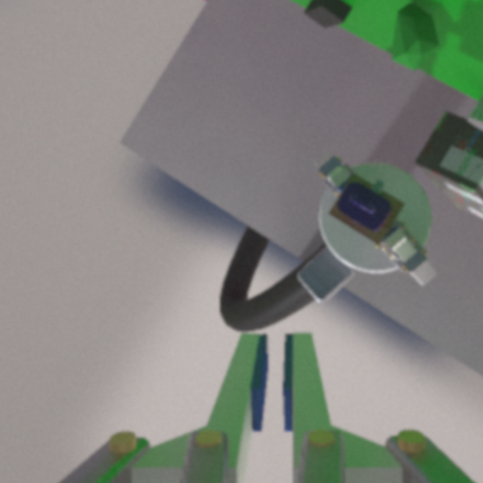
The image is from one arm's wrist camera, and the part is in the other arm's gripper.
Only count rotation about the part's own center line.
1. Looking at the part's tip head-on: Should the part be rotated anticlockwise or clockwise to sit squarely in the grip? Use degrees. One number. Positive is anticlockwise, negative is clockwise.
-18

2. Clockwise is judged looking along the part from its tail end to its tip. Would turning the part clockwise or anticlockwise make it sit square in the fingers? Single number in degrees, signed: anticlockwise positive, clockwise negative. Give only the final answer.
18
